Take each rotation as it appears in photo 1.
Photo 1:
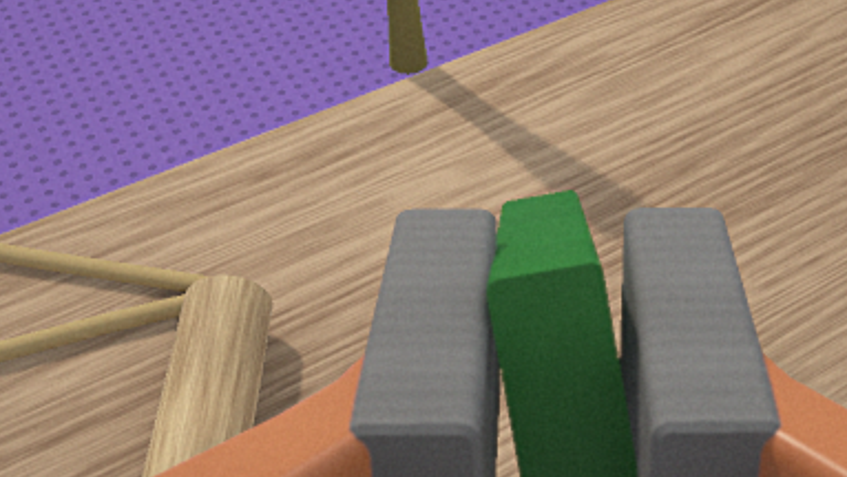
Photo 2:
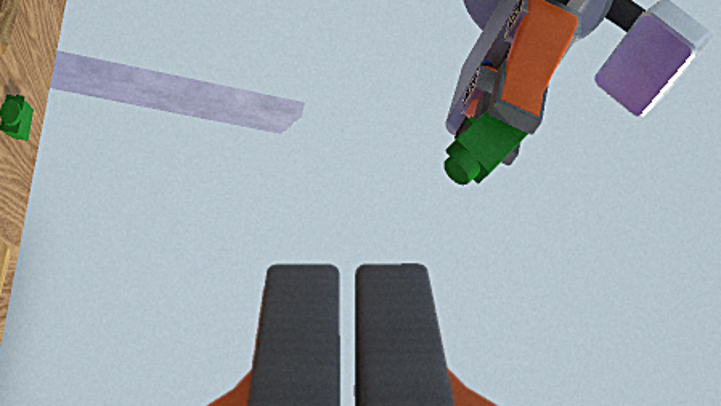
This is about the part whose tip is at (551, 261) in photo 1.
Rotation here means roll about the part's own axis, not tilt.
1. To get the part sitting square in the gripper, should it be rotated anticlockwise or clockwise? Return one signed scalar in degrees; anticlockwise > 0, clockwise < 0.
-10
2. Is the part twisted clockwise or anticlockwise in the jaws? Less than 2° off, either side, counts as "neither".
anticlockwise
